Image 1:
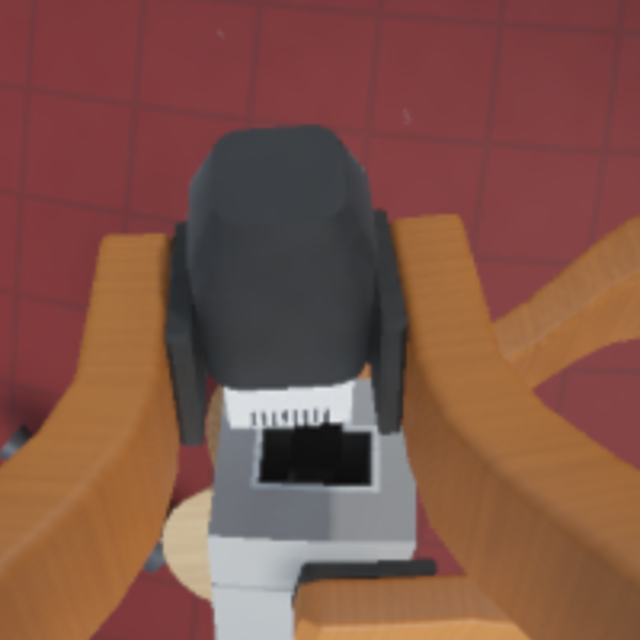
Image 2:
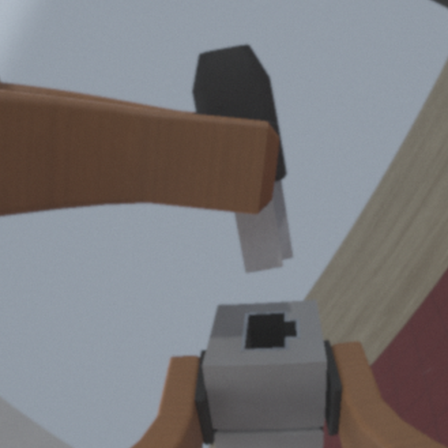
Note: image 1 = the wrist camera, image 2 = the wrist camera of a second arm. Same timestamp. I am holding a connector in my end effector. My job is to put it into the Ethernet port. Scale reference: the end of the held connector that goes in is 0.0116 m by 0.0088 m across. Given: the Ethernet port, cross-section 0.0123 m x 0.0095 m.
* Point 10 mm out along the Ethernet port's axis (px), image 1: [321, 415]

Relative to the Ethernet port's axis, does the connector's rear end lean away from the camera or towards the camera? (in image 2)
Away

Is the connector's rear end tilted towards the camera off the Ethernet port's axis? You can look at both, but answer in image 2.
No

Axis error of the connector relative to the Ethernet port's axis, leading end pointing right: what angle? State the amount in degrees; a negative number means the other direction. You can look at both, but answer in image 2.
4.9

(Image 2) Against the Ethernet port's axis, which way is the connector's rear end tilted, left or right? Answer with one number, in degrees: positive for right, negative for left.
-4.9
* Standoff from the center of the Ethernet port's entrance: 13.5 mm

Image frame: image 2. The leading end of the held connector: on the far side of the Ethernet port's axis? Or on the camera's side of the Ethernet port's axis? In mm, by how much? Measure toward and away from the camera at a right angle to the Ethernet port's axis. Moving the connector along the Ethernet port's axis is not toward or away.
Far side, 3.4 mm

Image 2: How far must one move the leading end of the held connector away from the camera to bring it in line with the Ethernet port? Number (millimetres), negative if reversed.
-3.4
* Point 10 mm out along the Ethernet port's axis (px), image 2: [262, 284]
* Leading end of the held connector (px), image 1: [289, 396]
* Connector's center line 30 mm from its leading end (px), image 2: [233, 95]
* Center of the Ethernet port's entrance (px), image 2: [265, 330]
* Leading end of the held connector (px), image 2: [262, 259]
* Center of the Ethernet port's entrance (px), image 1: [316, 456]
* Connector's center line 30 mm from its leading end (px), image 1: [281, 234]
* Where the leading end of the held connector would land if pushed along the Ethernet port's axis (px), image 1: [285, 454]
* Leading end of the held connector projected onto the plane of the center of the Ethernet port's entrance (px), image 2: [266, 320]

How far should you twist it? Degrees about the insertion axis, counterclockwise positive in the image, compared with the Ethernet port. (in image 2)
-5.4

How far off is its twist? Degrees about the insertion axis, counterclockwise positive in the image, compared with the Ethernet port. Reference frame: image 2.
+5.4
